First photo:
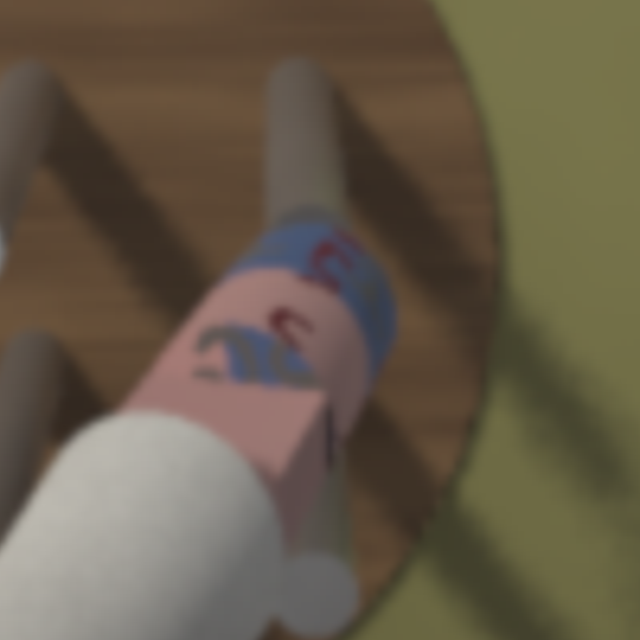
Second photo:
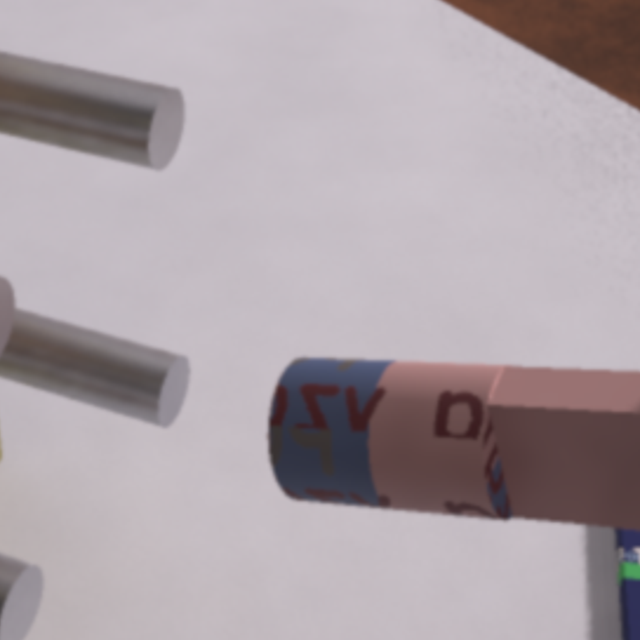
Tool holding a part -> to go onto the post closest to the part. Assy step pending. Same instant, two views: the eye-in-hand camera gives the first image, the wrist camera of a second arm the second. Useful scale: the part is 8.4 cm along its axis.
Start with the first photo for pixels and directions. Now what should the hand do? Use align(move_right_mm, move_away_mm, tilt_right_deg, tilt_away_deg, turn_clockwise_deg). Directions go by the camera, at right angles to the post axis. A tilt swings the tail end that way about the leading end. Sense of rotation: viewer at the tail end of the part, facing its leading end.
align(0.1, 0.0, 16, 1, 0)
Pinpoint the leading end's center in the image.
[313, 307]
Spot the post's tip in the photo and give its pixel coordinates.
[310, 247]
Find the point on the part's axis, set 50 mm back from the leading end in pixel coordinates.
[112, 613]
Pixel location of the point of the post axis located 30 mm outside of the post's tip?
[320, 381]
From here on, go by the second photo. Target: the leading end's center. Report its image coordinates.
[298, 428]
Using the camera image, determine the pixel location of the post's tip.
[174, 391]
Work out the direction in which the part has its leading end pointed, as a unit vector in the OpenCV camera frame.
[-0.85, 0.01, 0.53]
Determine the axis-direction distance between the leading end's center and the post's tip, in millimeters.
15 mm
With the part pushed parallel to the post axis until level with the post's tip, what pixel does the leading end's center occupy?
[174, 391]
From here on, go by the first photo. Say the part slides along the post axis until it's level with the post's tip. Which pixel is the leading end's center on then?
[309, 247]
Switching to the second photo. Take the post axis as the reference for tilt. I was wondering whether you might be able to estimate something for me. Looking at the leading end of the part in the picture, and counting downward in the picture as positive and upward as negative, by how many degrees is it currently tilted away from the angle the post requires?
+11°
